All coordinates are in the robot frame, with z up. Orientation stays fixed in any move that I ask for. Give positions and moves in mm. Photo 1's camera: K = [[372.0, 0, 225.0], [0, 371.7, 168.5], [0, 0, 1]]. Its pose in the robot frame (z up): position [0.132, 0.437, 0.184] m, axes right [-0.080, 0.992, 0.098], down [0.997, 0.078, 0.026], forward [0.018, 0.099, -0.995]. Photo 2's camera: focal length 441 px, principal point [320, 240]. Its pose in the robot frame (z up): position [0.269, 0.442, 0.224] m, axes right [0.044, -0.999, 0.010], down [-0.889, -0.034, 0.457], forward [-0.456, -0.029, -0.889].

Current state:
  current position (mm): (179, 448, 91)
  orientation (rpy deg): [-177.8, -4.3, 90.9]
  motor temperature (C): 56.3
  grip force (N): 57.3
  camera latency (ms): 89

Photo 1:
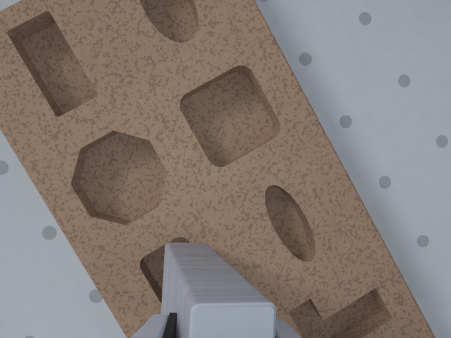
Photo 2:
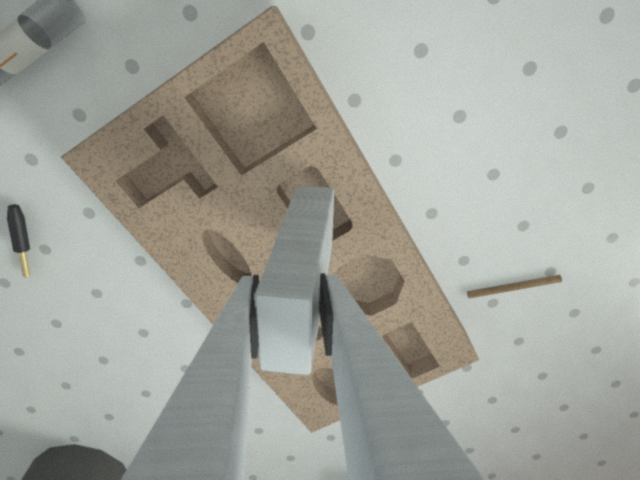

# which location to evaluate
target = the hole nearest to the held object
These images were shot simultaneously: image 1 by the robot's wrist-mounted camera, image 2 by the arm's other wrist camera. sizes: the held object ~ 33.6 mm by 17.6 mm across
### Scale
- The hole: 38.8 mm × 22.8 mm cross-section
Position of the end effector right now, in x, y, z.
(179, 448, 91)
